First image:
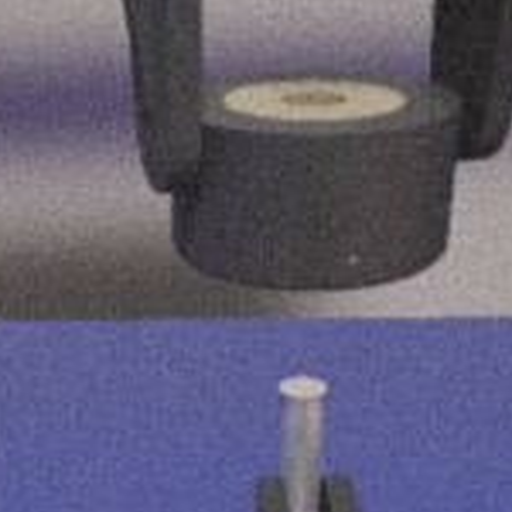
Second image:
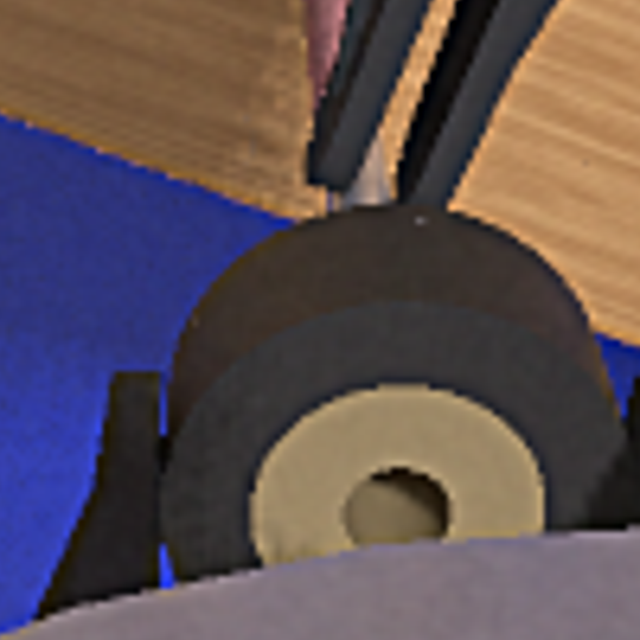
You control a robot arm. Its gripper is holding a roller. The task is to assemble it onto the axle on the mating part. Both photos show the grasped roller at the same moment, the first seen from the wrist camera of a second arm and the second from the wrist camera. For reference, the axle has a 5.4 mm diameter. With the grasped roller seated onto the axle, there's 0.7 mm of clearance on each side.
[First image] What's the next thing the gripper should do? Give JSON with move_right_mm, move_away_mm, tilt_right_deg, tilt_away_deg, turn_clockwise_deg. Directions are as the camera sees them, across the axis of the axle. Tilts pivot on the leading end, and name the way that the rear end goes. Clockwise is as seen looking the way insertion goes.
{"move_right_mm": 0.0, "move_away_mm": 0.0, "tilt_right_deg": 0, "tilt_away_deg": 0, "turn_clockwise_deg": 0}
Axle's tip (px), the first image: (302, 387)
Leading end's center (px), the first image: (308, 245)
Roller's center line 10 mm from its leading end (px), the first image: (311, 151)
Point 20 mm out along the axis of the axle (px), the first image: (309, 217)
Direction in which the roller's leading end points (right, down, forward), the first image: [0.02, 0.85, 0.52]
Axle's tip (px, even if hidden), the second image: (369, 289)
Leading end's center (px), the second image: (382, 397)
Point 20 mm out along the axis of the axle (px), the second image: (385, 419)
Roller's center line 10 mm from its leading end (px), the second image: (392, 472)
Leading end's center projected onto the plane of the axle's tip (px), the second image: (369, 289)
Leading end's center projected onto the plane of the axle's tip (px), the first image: (302, 387)
